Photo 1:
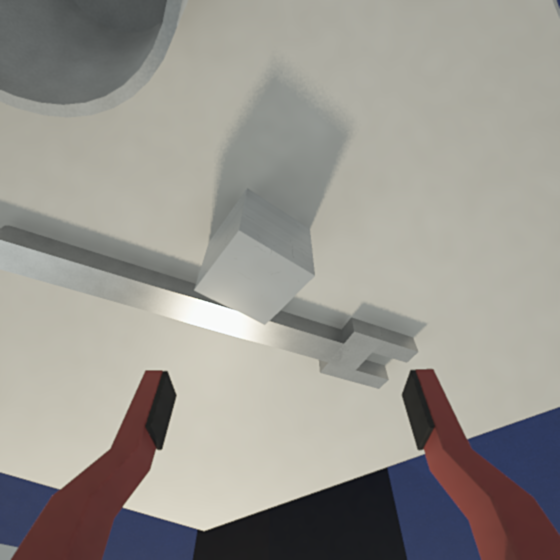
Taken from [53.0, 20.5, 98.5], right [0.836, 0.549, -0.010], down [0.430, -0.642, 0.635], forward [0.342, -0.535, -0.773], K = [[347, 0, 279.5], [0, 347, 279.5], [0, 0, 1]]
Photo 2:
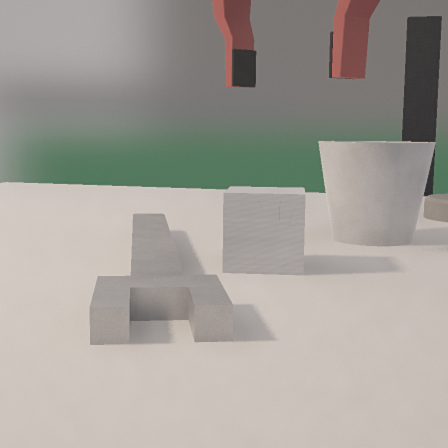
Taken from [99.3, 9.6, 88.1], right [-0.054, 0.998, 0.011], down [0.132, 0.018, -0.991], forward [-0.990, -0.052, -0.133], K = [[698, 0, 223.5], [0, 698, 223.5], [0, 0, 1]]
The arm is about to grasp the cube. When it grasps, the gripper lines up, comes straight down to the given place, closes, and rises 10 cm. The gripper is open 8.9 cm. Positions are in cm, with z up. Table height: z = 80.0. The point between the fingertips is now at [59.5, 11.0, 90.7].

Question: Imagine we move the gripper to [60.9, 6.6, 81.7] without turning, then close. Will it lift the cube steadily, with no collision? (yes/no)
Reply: no
